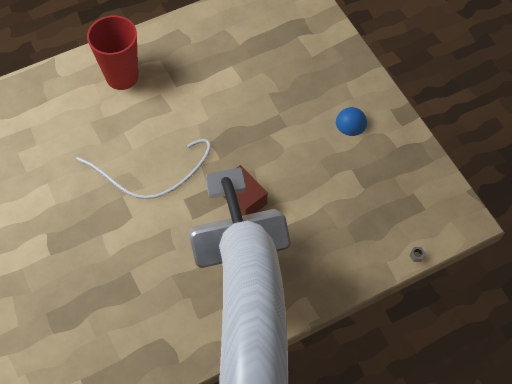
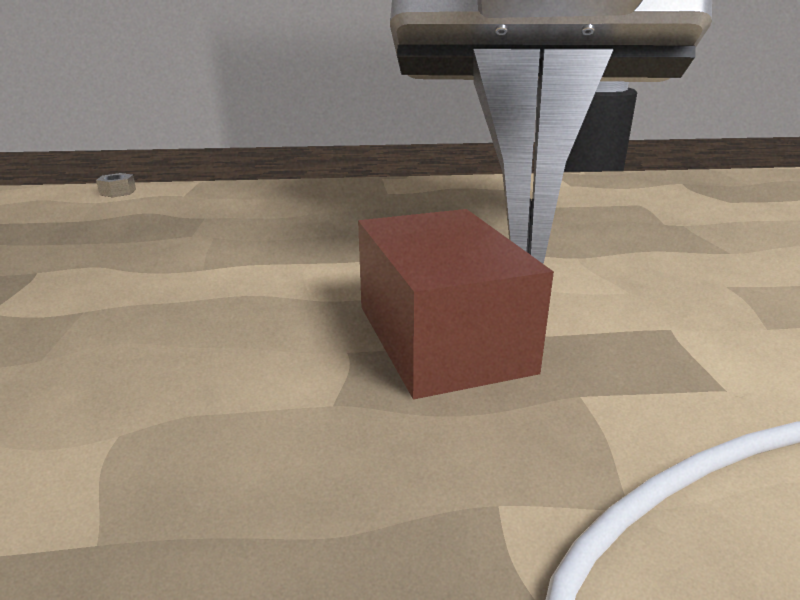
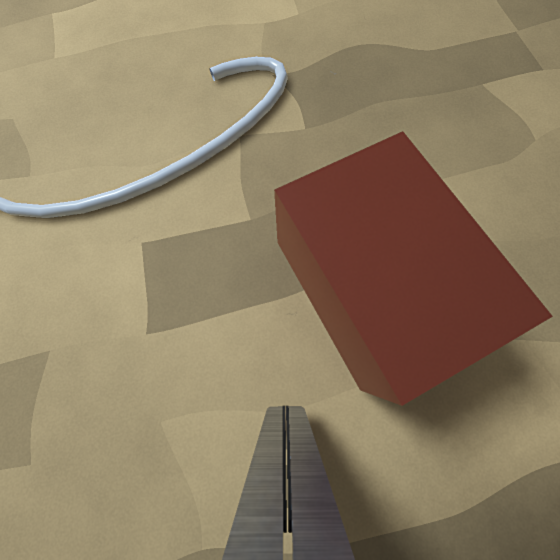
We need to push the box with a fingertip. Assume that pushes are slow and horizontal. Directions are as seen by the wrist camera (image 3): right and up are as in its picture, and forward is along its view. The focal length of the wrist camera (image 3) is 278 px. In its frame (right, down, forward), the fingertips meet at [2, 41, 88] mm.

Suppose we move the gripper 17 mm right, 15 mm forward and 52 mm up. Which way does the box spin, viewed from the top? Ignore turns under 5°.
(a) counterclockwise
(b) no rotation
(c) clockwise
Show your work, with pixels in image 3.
The push goes from [285, 410] to [330, 249].
In image 3, it goes mostly up.
The center of mass is at [379, 270]. Projected to the push's height, it's at [370, 279].
The push's line passes left of the center of mass.
Pushing up, left of the center of mass, turns it clockwise.
Answer: c
